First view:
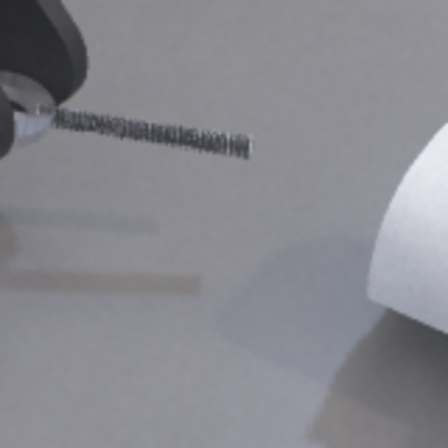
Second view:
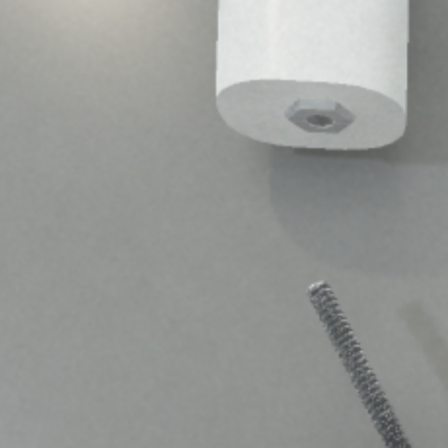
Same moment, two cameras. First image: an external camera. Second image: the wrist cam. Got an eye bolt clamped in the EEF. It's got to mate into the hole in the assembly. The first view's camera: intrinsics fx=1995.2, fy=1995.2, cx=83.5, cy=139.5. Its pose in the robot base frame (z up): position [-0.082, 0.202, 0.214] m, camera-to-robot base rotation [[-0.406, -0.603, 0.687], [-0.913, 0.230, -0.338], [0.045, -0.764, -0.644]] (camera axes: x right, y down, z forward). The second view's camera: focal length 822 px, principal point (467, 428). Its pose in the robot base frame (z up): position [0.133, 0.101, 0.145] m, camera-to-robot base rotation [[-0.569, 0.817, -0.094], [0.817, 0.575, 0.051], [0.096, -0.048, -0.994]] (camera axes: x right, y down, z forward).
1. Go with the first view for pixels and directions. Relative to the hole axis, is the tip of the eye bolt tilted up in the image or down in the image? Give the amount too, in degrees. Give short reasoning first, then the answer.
Tip at (251, 148)
30 mm back along its center line: (58, 118)
If it were straight, that would be at (85, 77)
The difference has a component of 46.8 px down in the image
At about 6.42 px/mm, that's 46.8 / 6.42 = 7.3 mm
Its tail end leans asin(7.3 / 30) = 14° that way, so its tip points up in the image
Final answer: Up, 14°

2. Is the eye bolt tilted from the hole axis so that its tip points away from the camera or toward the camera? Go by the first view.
Away
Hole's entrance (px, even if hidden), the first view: (403, 203)
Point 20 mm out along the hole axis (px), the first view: (283, 152)
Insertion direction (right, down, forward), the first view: [0.85, 0.37, -0.38]
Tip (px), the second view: (316, 286)
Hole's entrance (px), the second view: (319, 121)
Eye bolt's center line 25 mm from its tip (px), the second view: (389, 428)
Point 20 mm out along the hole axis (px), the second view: (316, 249)
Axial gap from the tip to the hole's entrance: 25.4 mm
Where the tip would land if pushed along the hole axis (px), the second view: (320, 126)
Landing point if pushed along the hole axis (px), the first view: (401, 212)
